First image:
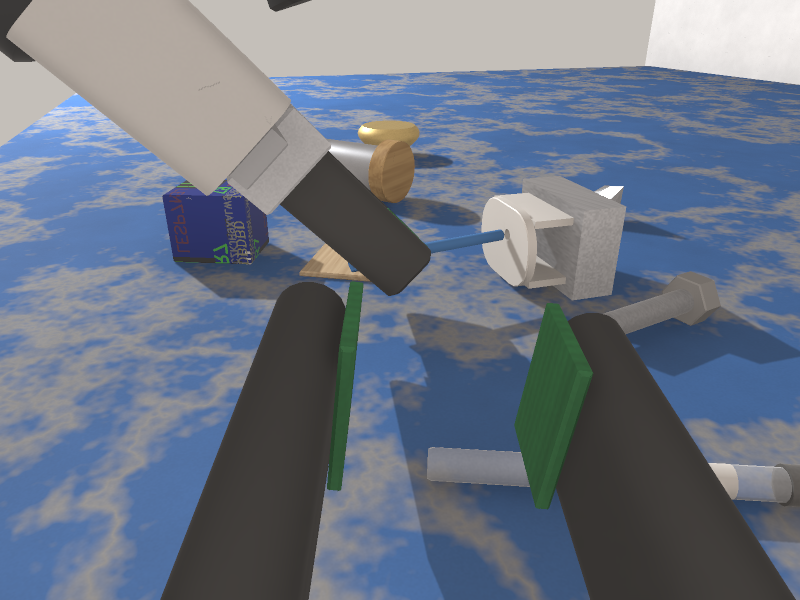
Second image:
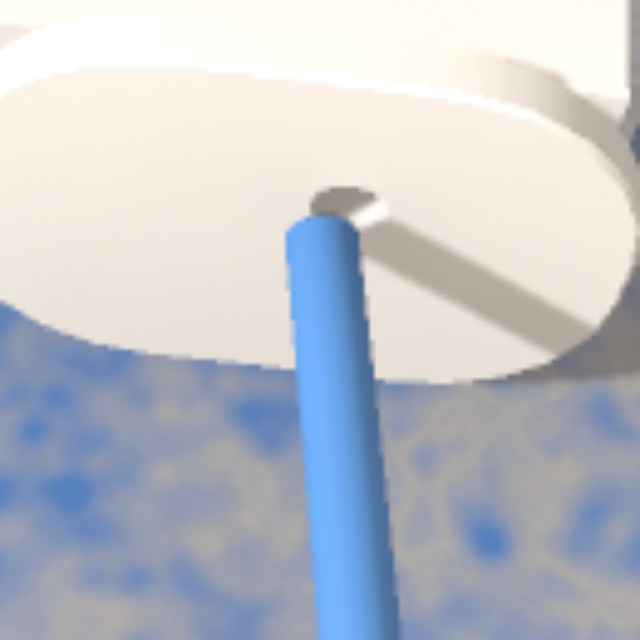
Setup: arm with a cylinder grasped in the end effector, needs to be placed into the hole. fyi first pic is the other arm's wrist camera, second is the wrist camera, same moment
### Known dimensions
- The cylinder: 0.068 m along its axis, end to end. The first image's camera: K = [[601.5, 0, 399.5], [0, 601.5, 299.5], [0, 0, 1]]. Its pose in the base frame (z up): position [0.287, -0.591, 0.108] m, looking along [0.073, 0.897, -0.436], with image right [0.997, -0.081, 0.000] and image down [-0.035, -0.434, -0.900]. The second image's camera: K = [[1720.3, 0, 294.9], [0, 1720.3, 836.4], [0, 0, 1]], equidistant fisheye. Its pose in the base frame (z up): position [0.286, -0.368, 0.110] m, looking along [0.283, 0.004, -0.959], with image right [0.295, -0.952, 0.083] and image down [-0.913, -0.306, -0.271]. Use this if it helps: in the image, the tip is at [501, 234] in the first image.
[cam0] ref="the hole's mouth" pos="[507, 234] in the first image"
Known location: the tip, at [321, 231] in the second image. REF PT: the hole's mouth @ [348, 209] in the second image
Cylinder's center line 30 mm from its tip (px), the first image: [439, 246]
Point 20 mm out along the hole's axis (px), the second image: [322, 488]
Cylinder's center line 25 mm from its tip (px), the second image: [356, 598]
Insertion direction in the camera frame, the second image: [0.09, -0.96, 0.28]
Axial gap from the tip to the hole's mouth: 1.7 mm
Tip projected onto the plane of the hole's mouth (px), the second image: [323, 209]
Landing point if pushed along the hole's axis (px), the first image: [505, 234]

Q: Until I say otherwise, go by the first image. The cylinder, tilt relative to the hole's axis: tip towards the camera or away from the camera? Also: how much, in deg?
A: Away, 8°

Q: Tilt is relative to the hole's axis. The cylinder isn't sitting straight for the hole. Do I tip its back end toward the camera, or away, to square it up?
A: Away

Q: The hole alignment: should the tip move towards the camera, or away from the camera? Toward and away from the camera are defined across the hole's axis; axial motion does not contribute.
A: Towards

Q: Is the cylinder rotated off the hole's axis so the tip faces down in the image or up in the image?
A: Up

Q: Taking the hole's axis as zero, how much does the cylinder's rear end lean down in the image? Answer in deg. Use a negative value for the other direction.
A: 4
